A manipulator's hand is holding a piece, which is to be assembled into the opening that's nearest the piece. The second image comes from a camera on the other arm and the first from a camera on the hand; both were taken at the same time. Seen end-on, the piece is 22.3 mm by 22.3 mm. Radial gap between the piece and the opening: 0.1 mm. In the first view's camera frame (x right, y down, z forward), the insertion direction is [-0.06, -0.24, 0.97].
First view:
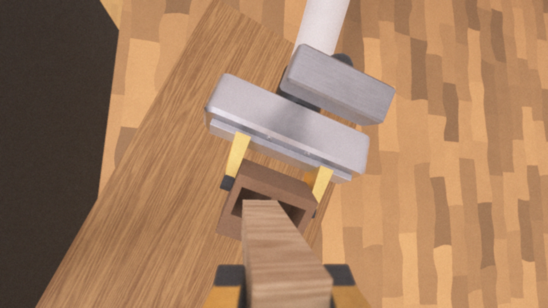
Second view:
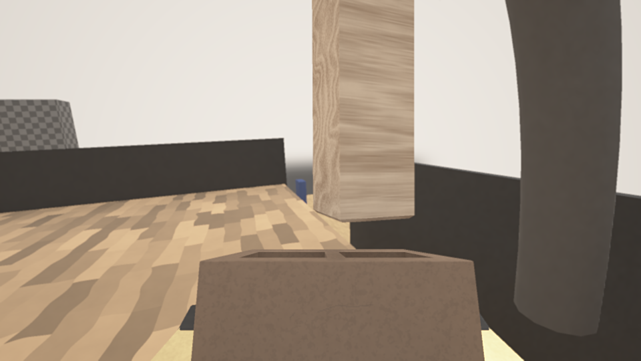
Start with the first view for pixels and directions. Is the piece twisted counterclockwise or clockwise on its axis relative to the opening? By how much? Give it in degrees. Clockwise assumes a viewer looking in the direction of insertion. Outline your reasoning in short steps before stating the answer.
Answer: Across its tip, its midline runs from (243, 216) to (274, 216)
Matched to the opening, that would run from (244, 211) to (273, 221)
So it's rolled about 19° counterclockwise
Answer: counterclockwise, 19°

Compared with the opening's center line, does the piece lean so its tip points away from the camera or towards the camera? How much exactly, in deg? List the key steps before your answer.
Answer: If it were straight, the piece would be seen about 30° from end-on
It's seen about 19° from end-on
Its rear end leans 30 - 19 = 11° towards the camera, so its tip points away from the camera
Answer: away, 11°

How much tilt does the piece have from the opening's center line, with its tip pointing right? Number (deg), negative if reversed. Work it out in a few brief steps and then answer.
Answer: Tip at (258, 216)
50 mm back along its center line: (270, 252)
If it were straight, that would be at (260, 273)
The difference has a component of 9.6 px right
At about 2.24 px/mm, that's 9.6 / 2.24 = 4.3 mm
Its rear end leans asin(4.3 / 50) = 5° that way, so its tip points left
Answer: -5
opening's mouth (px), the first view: (250, 205)
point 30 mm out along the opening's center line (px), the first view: (249, 230)
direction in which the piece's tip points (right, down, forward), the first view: [-0.15, -0.04, 0.99]
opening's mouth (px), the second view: (379, 254)
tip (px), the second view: (359, 215)
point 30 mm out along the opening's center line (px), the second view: (375, 157)
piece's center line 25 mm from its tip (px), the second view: (359, 132)
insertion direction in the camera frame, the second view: [0.00, 0.98, -0.21]
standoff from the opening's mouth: 11.6 mm
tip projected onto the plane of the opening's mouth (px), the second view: (360, 254)
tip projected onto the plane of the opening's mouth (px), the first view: (258, 207)

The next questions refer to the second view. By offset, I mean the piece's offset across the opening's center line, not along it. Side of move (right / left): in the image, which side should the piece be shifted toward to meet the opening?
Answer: Right

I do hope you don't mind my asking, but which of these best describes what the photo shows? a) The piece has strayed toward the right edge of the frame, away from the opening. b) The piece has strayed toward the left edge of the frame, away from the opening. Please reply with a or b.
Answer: b

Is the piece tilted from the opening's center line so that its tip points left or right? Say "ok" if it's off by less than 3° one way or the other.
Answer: ok

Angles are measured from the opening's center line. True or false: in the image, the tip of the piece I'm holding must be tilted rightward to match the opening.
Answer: True
